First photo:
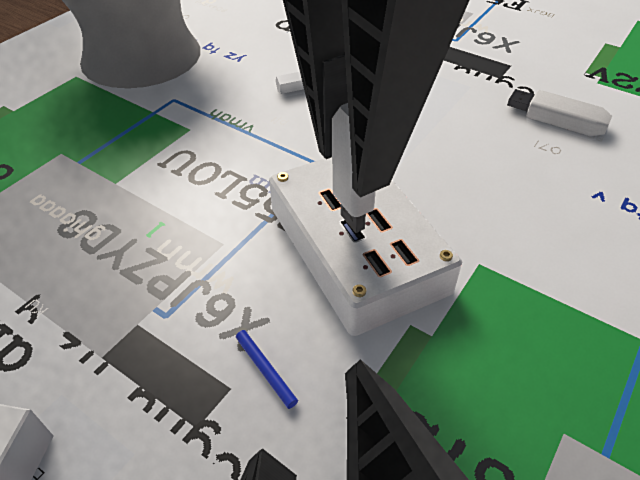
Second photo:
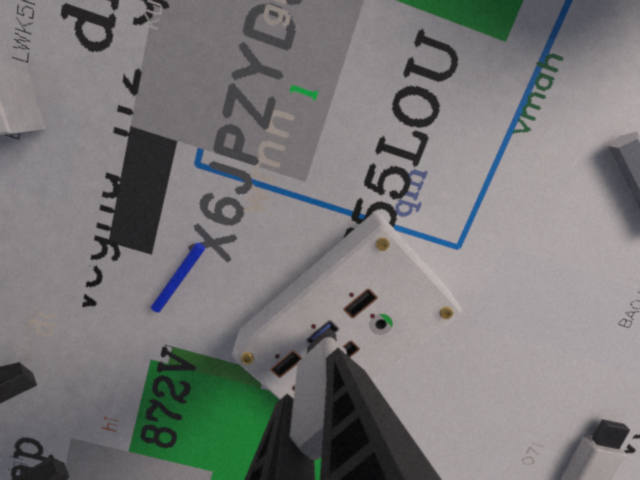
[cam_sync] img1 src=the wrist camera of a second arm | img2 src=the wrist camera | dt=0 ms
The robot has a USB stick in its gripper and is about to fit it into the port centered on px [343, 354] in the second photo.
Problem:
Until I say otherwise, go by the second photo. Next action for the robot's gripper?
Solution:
Twist the USB stick 3.5° clockwise, as seen from its tail end. Shift the USB stick 8.0 mm right and 9.8 mm farther from the camera. Then push it straight in.

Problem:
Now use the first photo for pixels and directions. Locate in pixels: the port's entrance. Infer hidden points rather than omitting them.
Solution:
[378, 220]

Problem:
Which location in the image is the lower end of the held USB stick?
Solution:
[352, 221]

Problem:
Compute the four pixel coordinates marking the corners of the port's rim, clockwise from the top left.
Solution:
[366, 212], [376, 208], [391, 227], [381, 231]

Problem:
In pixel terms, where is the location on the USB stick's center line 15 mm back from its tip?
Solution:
[353, 195]

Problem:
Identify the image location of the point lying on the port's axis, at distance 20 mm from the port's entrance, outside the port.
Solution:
[382, 183]

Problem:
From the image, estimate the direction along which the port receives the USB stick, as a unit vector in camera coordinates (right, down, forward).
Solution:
[0.01, 0.67, 0.74]

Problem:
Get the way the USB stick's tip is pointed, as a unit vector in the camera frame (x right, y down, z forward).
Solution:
[0.02, 0.66, 0.75]

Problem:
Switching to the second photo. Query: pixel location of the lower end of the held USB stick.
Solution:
[321, 340]

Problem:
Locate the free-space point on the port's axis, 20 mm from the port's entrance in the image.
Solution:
[346, 385]

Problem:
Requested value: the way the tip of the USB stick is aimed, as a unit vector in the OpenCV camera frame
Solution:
[0.01, -0.30, 0.95]

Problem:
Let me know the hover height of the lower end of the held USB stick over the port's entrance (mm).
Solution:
4.8 mm

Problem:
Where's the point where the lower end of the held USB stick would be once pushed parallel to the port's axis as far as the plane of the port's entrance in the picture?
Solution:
[321, 334]

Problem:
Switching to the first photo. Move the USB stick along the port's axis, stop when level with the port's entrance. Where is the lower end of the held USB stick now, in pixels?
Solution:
[352, 230]

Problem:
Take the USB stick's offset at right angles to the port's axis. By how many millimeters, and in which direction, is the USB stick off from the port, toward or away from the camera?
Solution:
7.0 mm toward the camera

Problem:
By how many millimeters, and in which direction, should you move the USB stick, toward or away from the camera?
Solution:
7.0 mm away from the camera
